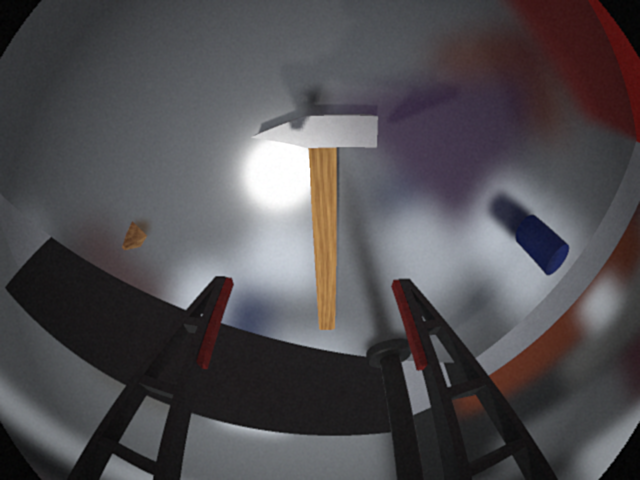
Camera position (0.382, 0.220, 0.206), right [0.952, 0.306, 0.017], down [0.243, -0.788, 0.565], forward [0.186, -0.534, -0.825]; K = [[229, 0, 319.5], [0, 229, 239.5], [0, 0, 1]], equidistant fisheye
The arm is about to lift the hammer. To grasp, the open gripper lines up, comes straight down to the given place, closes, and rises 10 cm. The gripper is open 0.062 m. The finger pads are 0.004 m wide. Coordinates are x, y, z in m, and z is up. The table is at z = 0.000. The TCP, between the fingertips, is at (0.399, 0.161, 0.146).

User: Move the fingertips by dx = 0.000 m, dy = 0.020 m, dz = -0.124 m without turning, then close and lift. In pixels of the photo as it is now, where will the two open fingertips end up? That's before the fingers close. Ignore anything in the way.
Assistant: (283, 153) and (359, 155)

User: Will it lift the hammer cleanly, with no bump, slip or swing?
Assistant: No
